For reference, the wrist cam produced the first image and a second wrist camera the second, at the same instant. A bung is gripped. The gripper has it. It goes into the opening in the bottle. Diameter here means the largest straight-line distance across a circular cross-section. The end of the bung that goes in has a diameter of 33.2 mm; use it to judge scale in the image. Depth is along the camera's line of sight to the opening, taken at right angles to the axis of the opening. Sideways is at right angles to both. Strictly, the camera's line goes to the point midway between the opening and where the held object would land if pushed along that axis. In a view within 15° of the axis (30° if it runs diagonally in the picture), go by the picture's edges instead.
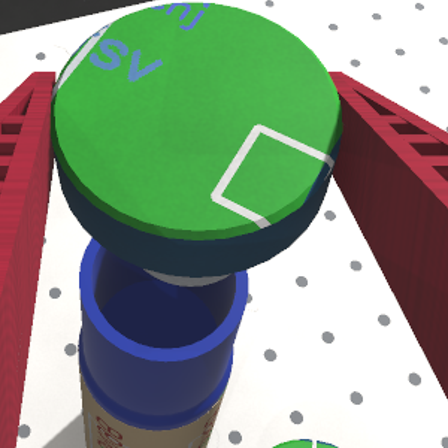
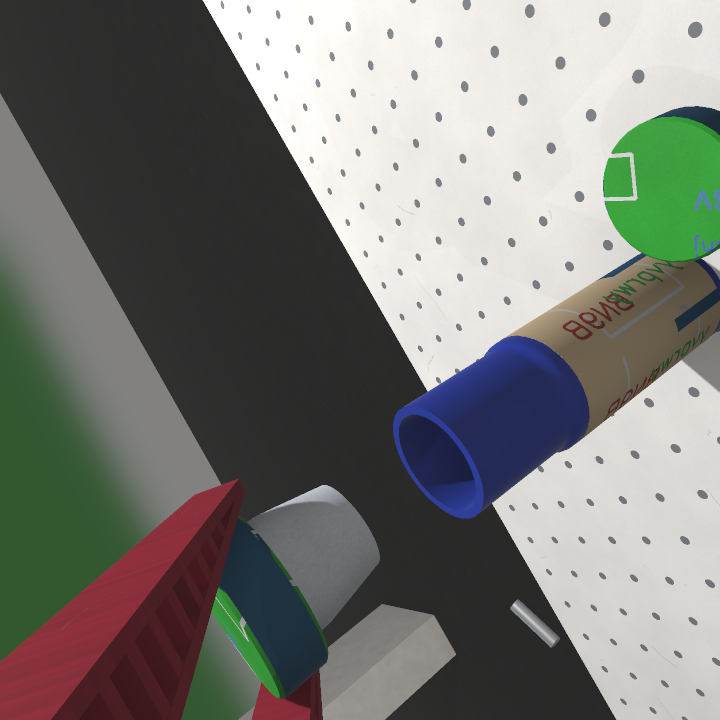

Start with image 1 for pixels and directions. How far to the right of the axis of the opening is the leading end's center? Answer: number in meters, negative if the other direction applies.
0.0038

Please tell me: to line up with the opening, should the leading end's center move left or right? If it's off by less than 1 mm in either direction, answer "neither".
Left

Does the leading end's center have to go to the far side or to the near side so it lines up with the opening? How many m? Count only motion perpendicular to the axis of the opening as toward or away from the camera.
Far side, 0.0051 m
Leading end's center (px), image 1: [188, 224]
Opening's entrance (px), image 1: [163, 277]
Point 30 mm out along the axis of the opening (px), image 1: [170, 215]
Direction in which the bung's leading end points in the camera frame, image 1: [0.05, 0.60, 0.80]
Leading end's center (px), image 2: [348, 524]
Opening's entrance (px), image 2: [435, 462]
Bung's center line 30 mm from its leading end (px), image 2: [258, 595]
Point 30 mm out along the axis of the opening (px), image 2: [360, 515]
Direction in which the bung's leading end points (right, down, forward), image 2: [0.75, -0.48, 0.45]
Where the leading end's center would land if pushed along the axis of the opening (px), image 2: [443, 457]
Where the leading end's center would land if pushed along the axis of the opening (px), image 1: [176, 300]

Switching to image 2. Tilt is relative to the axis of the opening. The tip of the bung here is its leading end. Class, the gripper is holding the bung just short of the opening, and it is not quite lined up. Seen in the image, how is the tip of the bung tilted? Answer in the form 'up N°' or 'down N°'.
up 3°

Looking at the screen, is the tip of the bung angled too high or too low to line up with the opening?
Too high
